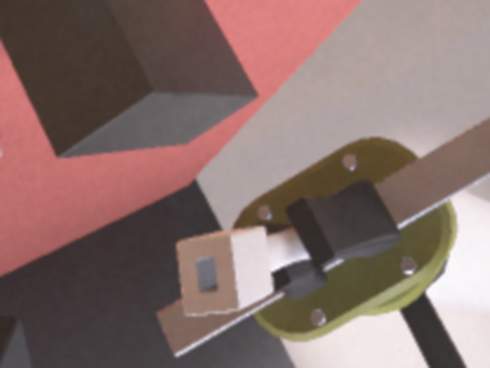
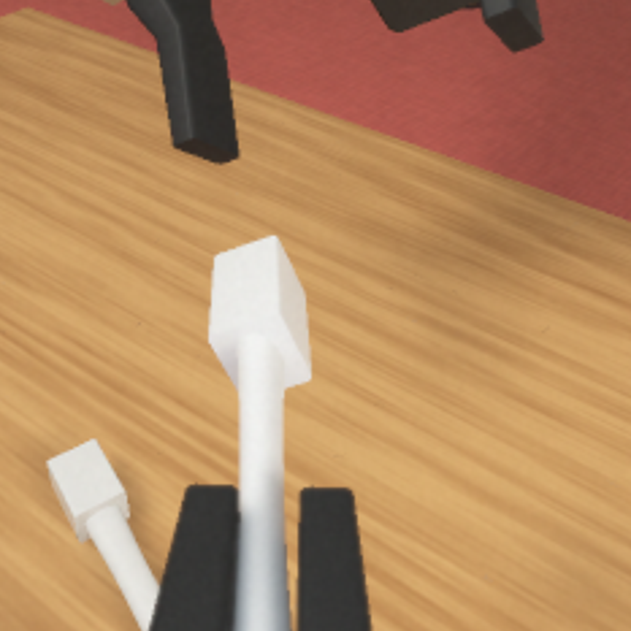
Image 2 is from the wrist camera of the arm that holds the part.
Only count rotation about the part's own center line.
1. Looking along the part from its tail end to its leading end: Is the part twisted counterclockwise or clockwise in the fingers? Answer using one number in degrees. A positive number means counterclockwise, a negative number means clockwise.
21.5
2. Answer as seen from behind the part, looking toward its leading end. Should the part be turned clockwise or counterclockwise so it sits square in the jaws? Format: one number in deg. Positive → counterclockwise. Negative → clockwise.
-21.5
